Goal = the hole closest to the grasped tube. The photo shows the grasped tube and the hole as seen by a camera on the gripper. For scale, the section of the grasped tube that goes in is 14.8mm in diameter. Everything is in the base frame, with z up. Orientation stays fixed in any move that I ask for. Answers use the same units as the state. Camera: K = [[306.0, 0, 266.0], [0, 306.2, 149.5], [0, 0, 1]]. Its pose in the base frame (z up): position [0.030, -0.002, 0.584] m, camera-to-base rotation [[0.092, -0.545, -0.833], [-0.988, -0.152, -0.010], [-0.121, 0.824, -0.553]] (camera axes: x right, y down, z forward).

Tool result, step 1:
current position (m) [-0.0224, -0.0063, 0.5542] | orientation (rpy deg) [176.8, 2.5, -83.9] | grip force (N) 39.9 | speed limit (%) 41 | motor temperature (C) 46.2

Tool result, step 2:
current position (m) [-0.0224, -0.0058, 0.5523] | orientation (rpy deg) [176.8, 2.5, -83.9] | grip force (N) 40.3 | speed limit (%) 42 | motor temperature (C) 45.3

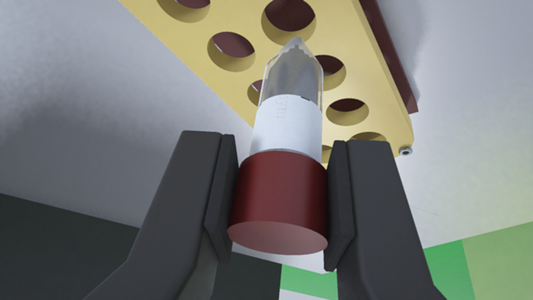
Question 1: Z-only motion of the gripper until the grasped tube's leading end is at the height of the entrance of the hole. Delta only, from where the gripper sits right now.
[0.0000, 0.0000, -0.0080]
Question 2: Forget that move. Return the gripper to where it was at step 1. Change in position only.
[0.0000, -0.0005, 0.0019]
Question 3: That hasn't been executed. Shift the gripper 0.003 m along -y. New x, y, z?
[-0.0224, -0.0088, 0.5523]
